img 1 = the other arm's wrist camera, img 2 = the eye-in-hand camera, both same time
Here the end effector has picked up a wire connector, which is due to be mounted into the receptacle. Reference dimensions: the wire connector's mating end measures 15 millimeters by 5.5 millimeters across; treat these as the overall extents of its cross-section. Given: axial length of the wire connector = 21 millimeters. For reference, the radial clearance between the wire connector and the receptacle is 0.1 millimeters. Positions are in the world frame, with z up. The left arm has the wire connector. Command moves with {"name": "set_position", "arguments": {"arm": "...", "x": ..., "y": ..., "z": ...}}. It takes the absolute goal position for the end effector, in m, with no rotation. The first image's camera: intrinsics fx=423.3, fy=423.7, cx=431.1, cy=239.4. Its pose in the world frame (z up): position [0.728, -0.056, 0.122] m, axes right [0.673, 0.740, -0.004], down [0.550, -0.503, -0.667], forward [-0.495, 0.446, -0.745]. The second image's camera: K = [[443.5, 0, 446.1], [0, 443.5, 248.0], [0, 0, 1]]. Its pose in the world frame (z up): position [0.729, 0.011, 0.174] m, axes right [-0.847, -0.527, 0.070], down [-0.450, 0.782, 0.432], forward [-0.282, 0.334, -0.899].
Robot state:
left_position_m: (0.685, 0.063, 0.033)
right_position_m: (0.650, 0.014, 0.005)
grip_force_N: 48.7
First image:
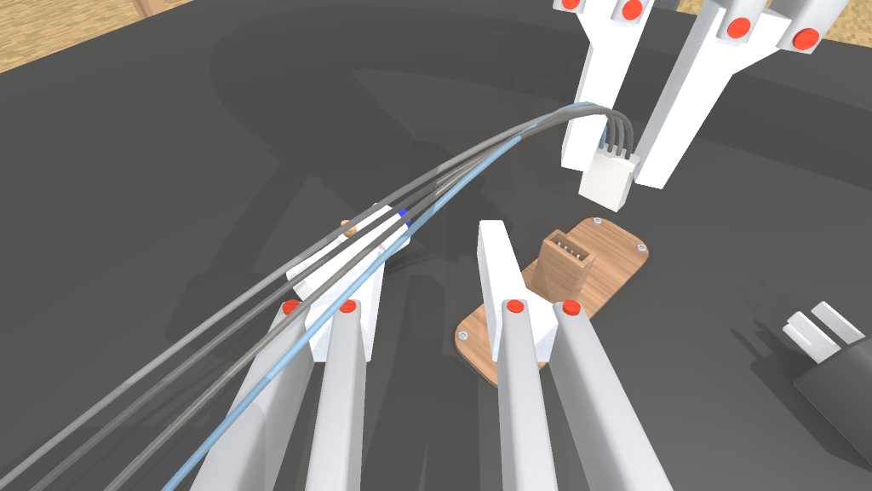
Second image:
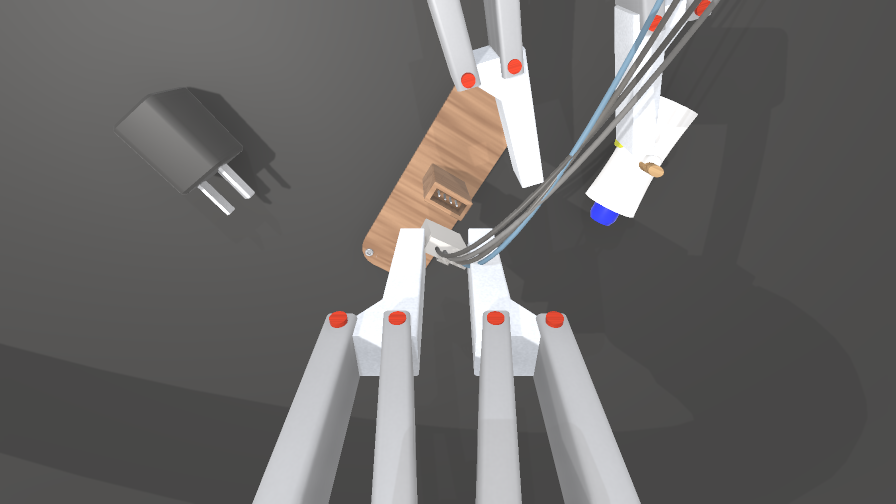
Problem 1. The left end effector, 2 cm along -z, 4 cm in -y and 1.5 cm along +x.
{"name": "set_position", "arguments": {"arm": "left", "x": 0.700, "y": 0.023, "z": 0.013}}
